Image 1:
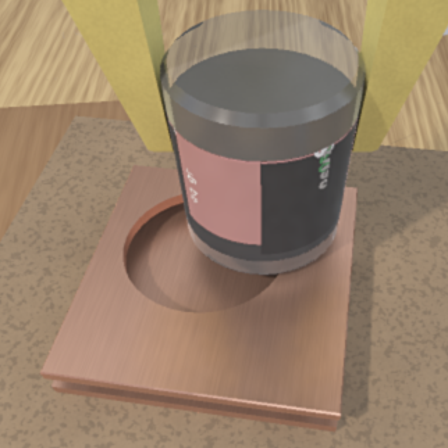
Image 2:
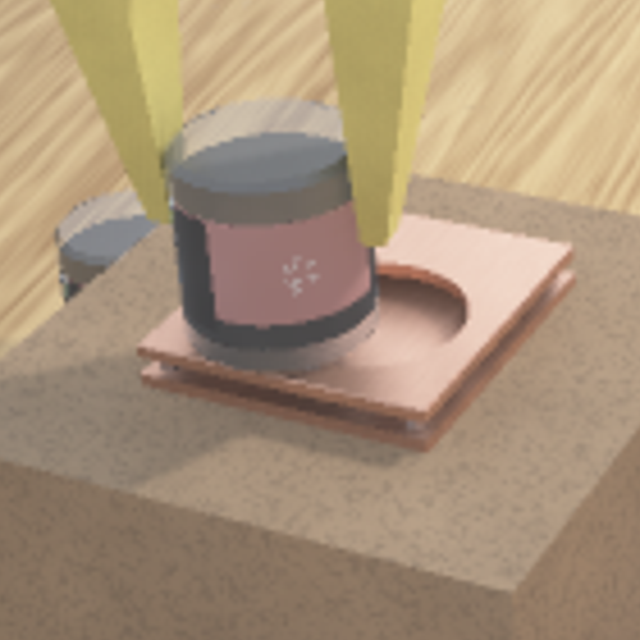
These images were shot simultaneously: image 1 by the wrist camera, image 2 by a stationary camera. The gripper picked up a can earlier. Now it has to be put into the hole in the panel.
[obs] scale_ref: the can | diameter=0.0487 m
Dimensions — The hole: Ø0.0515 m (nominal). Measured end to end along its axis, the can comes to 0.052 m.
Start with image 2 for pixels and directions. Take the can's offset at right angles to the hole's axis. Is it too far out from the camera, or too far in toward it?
Too far in toward the camera, 3.1 mm.
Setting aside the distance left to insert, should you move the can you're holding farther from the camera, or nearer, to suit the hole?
Farther
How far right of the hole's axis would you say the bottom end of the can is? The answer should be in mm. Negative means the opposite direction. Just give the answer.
-21.2
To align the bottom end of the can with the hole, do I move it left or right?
right
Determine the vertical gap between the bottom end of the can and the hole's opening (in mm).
0.1
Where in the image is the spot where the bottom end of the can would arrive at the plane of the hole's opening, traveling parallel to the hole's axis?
(283, 327)
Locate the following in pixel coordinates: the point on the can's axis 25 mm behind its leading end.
(274, 238)
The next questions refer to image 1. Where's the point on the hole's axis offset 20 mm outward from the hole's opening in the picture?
(197, 196)
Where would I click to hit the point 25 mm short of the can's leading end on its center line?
(262, 155)
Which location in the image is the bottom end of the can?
(263, 220)
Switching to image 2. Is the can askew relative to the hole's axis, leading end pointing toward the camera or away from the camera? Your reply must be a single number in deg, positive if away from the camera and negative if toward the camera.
0
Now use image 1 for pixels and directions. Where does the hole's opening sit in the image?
(205, 246)
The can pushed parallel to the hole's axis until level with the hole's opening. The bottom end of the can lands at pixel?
(263, 221)
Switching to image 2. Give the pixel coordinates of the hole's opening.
(367, 313)
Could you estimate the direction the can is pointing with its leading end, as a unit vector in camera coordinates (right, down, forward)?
[0.07, 0.84, 0.54]
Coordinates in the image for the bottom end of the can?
(283, 326)
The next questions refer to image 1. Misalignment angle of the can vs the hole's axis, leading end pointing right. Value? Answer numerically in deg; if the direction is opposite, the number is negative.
0
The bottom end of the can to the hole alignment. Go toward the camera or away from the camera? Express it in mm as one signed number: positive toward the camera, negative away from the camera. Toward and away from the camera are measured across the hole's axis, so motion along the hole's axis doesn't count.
9.4
